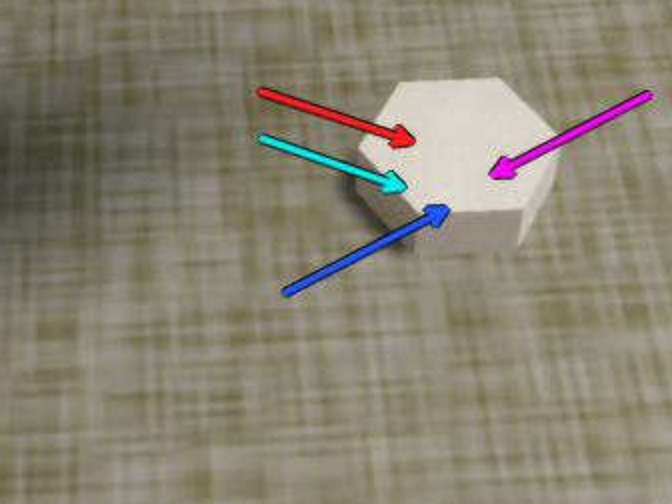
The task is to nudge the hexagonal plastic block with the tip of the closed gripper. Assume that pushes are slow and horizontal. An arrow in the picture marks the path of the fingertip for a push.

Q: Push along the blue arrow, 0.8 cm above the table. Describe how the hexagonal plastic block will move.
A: It slides, and turns counterclockwise by about 15° (seen from above).
